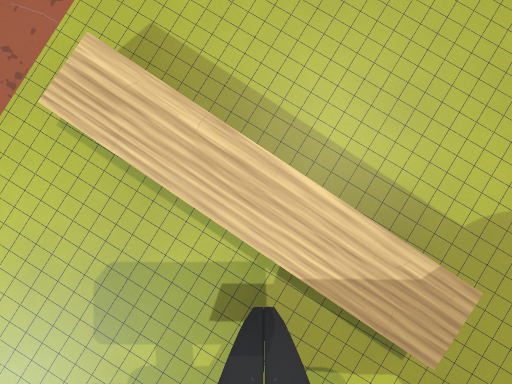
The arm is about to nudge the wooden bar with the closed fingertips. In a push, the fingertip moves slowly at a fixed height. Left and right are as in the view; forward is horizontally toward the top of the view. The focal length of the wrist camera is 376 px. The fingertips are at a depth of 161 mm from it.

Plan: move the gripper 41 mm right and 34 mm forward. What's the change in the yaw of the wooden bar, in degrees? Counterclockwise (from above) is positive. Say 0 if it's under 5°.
19

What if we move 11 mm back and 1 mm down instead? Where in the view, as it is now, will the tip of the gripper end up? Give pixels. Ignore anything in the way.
(264, 338)
